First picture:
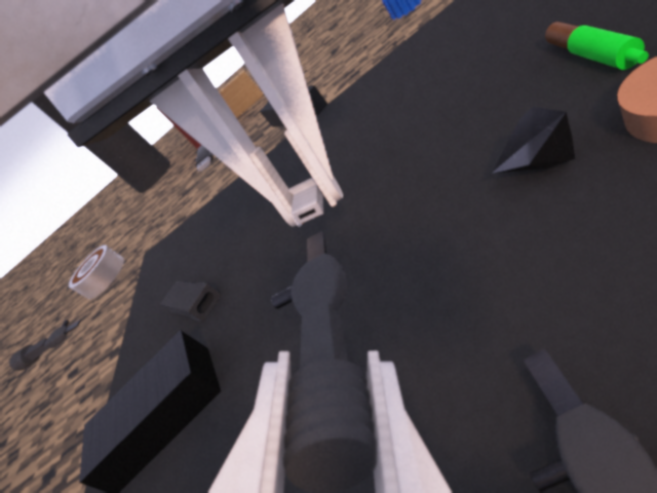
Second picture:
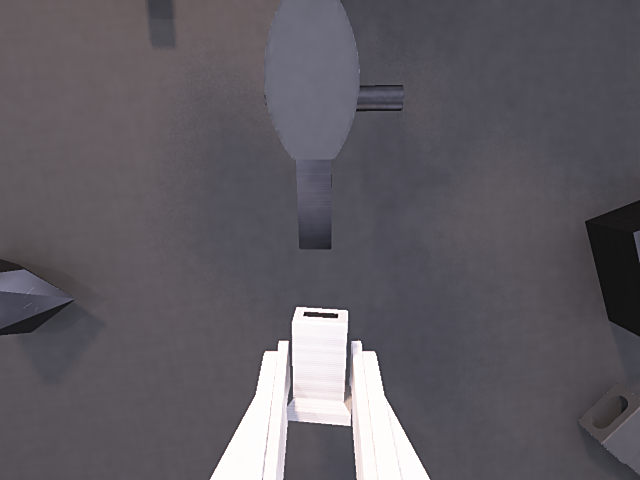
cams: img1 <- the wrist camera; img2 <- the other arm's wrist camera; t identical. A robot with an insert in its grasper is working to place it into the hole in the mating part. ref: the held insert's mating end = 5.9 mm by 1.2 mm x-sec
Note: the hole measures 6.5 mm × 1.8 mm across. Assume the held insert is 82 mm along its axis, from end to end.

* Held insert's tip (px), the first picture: (315, 236)
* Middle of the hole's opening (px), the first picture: (307, 213)
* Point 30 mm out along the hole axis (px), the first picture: (304, 256)
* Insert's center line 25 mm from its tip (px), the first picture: (318, 278)
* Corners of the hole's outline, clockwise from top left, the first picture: (297, 215), (314, 207), (316, 212), (300, 219)
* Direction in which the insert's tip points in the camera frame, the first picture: [-0.06, -0.49, 0.87]
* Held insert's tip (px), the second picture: (315, 248)
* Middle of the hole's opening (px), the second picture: (320, 314)
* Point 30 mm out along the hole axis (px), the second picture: (323, 152)
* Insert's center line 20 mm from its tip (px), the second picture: (313, 137)
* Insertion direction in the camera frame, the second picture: [-0.01, 0.93, 0.38]
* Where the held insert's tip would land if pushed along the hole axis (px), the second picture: (315, 304)
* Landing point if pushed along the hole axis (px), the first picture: (315, 220)
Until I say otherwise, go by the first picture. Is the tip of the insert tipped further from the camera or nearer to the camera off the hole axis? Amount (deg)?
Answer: 1° nearer
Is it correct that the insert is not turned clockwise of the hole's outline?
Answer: Yes
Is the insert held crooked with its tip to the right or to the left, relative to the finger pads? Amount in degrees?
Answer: 3° left
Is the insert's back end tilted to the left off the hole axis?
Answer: No
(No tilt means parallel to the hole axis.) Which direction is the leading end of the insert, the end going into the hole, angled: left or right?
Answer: left
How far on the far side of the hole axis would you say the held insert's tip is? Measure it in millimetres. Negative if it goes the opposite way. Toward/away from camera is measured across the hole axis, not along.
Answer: +3
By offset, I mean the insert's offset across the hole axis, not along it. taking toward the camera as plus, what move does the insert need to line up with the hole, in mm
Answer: +3 mm
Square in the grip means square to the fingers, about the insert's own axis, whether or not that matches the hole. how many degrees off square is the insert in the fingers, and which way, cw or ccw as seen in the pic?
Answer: 30° ccw
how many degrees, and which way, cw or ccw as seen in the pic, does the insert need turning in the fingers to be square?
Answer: 30° cw
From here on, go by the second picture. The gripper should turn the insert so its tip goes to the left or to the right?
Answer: So the tip goes to the left.
